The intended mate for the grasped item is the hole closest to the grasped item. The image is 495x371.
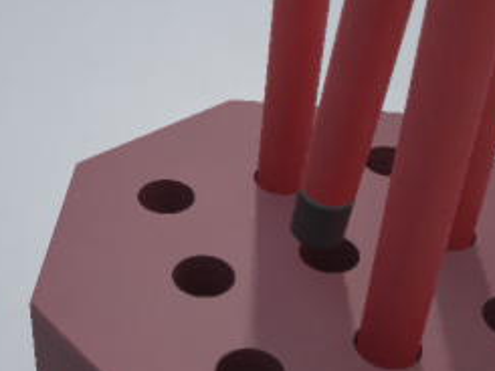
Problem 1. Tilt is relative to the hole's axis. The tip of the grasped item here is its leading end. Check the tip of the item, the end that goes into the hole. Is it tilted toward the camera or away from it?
Away from it
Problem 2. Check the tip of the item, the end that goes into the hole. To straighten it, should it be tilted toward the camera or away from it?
Toward the camera
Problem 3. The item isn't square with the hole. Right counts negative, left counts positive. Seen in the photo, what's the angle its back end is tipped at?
-5°
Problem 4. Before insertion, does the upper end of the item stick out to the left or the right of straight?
right
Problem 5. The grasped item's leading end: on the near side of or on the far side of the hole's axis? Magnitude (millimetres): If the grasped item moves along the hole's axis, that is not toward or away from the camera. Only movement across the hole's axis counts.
0.6 mm to the far side
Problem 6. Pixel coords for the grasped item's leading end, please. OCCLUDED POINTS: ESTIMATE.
x=316, y=233
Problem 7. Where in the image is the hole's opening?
x=329, y=253
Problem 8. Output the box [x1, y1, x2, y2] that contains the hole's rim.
[298, 233, 360, 273]
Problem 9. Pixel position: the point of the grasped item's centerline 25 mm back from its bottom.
x=341, y=138
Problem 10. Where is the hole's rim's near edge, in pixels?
x=326, y=272
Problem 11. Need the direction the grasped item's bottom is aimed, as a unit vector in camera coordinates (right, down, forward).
[-0.11, 0.73, 0.68]
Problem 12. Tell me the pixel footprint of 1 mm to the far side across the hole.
3.0
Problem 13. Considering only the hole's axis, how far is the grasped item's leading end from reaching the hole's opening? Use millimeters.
4.3 mm
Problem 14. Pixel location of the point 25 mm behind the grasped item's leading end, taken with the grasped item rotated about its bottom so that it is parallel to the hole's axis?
x=331, y=132
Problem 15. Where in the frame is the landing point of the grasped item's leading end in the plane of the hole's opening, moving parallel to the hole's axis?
x=314, y=249
